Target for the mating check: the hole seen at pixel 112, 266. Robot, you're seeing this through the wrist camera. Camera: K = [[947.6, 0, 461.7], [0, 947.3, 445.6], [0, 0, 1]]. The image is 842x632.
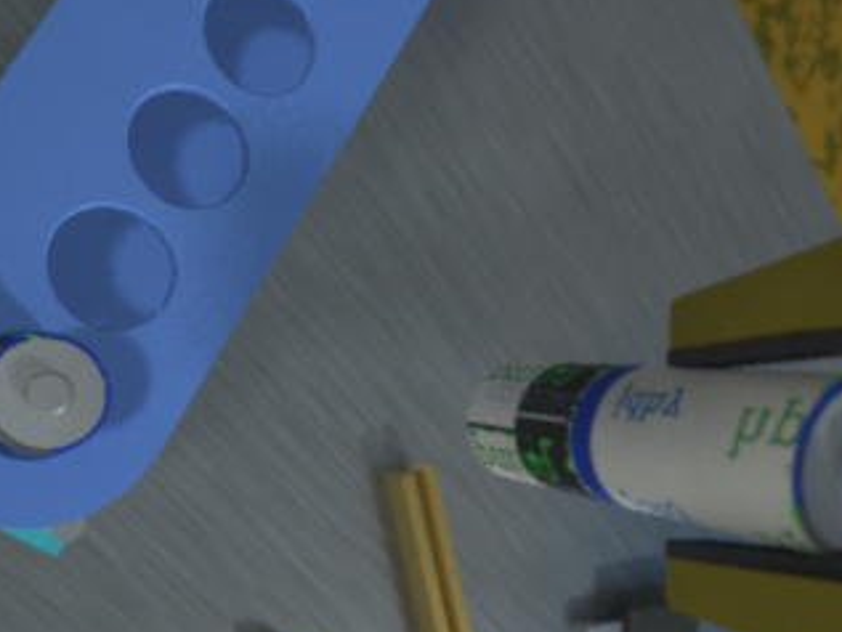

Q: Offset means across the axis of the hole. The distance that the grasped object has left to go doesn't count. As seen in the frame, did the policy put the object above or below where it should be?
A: Below

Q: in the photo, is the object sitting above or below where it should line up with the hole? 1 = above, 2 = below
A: 2

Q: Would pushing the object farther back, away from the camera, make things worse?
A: Yes

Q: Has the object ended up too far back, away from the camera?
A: Yes

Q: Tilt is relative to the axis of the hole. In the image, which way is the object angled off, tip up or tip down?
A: Tip up

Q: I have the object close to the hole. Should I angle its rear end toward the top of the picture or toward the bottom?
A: Top

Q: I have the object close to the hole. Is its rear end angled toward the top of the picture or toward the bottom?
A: Bottom

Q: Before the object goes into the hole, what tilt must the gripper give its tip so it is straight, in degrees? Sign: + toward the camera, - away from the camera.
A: +2°

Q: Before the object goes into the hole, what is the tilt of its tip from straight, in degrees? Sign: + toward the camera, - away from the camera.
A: -2°

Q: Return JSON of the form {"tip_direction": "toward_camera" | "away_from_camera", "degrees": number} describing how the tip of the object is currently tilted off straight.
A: {"tip_direction": "away_from_camera", "degrees": 2}
